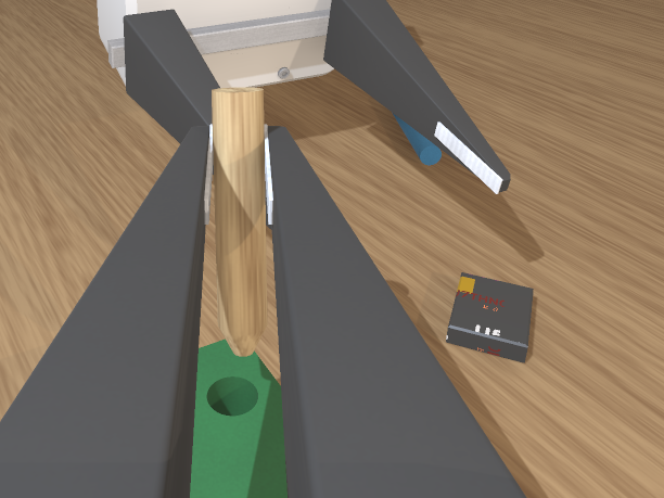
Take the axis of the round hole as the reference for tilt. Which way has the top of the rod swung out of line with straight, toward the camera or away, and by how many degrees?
Away from the camera, 17°
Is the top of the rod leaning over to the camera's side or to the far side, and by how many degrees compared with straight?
To the far side, 17 degrees.
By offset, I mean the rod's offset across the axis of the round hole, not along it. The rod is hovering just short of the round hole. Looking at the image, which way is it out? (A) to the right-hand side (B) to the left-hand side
A
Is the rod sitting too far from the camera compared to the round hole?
No
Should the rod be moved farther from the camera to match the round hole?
Yes
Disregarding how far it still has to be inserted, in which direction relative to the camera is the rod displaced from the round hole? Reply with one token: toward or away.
toward
